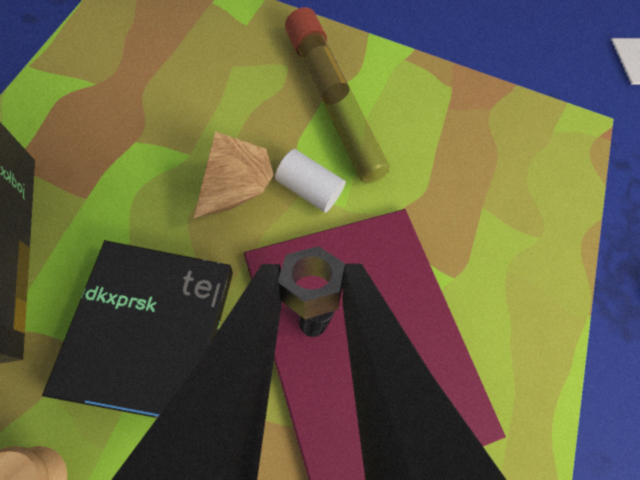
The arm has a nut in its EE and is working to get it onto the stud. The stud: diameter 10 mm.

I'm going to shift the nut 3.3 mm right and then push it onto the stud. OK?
No. Swing the nut's back end 10 degrees right and 17 degrees closer to the camera, pivoting on its bottom. Then make that move, and push it straight on.
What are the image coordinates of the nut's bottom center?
(312,291)
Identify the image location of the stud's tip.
(319,306)
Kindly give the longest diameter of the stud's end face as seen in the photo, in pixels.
32 px
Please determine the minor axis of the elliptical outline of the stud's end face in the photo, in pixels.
31 px
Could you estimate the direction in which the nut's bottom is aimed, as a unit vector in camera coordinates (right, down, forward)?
[-0.01, 0.66, 0.75]
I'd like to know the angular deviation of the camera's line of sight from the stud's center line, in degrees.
15 degrees
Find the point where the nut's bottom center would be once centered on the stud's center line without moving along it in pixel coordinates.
(323,295)
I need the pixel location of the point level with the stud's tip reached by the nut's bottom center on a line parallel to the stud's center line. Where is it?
(308,302)
